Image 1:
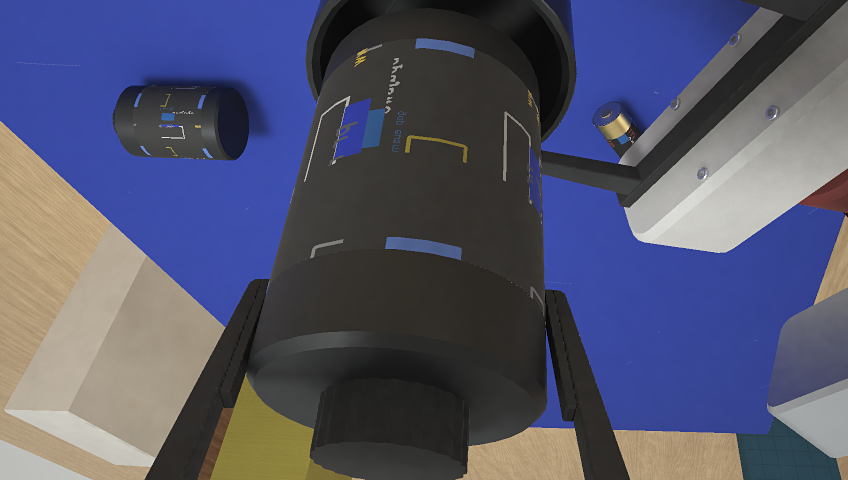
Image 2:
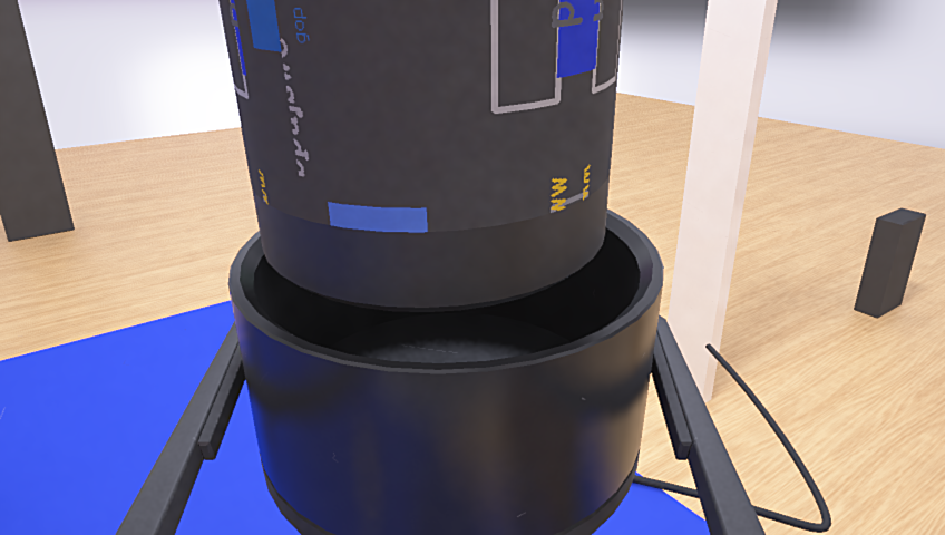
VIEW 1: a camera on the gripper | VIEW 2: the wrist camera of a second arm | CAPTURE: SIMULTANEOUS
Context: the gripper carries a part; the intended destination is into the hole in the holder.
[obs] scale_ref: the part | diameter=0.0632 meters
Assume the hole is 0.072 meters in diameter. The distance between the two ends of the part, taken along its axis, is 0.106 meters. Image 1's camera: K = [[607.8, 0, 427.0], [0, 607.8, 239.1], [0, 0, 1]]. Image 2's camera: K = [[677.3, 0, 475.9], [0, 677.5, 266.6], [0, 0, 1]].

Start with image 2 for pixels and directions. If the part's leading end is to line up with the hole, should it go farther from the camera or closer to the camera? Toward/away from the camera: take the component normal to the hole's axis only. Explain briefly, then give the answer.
Image 2: leading end at x=435, y=232, hole at x=448, y=248
Image 1: leading end at x=431, y=97, hole at x=438, y=86
Let g be the gap along the axis, d the offset away from image 2's camera, and s the offset to the right in image 2
s ≈ -2.3 mm
In image 2 it looks 3.1 mm out along the axis: 0.91 g + 0.42 d = 3.1
In image 1 it looks -1.8 mm across the axis (right is positive): -0.98 d + 0.21 s = -1.8
Solving: g = 2.8 mm, d = 1.3 mm
Answer: closer
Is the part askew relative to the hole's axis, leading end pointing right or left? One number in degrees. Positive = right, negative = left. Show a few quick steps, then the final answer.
Leading end at x=435, y=232
30 mm back along its center line: x=428, y=71
If it were straight, that would be at x=431, y=70
The difference has a component of 2.8 px left
At about 5.89 px/mm, that's 2.8 / 5.89 = 0.5 mm
Its tail end leans asin(0.5 / 30) = 1° that way, so its leading end points right
Answer: 1
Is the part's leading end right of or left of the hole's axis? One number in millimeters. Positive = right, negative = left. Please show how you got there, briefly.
Leading end at x=435, y=232, hole at x=448, y=248
Gap along the axis ≈ 2.8 mm
Pushed straight in, it lands at x=436, y=245
Its miss has a component of 12.0 px left
Scale that way ≈ 5.24 px/mm
Offset = 12.0 / 5.24 = 2.3 mm
Answer: -2.3
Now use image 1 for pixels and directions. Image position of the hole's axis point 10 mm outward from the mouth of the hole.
x=436, y=109
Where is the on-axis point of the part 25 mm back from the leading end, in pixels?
x=424, y=160
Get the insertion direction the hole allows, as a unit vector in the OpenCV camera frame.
[0.09, -0.81, 0.58]
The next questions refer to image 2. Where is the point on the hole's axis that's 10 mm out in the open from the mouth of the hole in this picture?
x=447, y=199
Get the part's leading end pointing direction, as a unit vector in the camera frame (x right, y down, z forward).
[0.02, 0.89, 0.45]
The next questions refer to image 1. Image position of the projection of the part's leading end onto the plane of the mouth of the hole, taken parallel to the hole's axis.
x=432, y=90
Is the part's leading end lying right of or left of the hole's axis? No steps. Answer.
left
